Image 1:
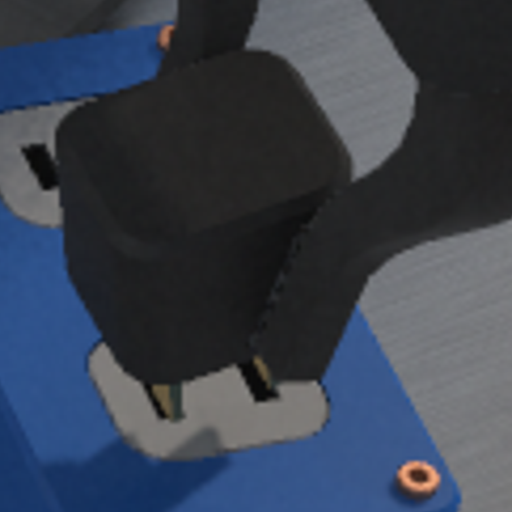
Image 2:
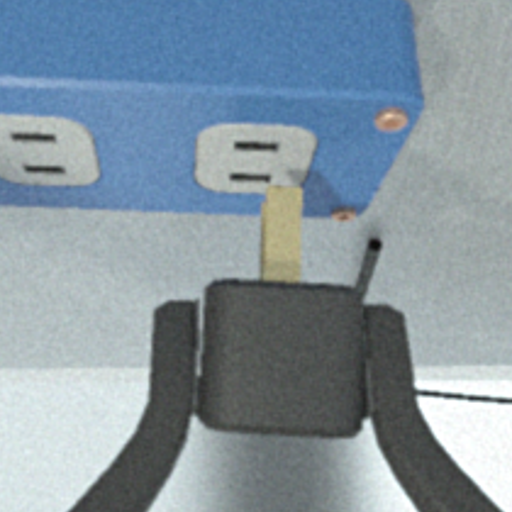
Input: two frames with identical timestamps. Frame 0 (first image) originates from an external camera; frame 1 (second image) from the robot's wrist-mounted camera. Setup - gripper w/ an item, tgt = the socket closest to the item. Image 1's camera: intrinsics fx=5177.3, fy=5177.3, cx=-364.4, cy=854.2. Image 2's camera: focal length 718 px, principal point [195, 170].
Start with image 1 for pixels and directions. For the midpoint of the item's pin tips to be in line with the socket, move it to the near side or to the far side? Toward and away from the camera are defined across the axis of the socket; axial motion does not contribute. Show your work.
Image 1: tip at [216, 388], socket at [208, 385]
Image 2: tip at [280, 194], socket at [253, 162]
Let g be the gap along the axis, d the offset away from image 1's camera, and s the offset to the right in image 1
s ≈ 1.0 mm
In image 1 it looks -0.1 mm out along the axis: 0.71 g + 0.7 d = -0.1
In image 2 it looks 6.1 mm out along the axis: 0.88 g - 0.28 d - 0.38 s = 6.1
Solving: g = 5.5 mm, d = -5.8 mm
Answer: far side
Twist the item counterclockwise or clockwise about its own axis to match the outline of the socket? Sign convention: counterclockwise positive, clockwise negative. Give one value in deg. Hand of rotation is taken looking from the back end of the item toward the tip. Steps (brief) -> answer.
Across its tip, its midline runs from [161, 407] to [270, 368]
Matched to the socket, that would run from [161, 406] to [271, 370]
So it's rolled about 2° counterclockwise
Answer: -2
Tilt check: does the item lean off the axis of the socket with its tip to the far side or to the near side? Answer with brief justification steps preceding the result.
If it were straight, the item would be seen about 46° from end-on
It's seen about 41° from end-on
Its back end leans 46 - 41 = 5° to the near side, so its tip points to the far side
Answer: far side
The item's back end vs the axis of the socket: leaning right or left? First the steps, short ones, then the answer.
Tip at [216, 388]
30 mm back along its center line: [206, 216]
If it were straight, that would be at [260, 207]
The difference has a component of 49.5 px left
At about 8.68 px/mm, that's 49.5 / 8.68 = 5.7 mm
Its back end leans asin(5.7 / 30) = 11° that way, so its tip points right
Answer: left
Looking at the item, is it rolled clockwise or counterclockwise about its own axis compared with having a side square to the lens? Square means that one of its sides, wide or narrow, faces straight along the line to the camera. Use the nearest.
counterclockwise
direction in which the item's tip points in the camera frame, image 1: [0.13, 0.59, 0.80]
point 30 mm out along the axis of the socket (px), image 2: [253, 317]
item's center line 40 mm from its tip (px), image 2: [275, 416]
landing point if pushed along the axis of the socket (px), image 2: [280, 169]
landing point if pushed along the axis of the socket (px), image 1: [208, 419]
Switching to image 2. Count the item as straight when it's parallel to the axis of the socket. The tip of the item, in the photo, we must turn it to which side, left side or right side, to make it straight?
left
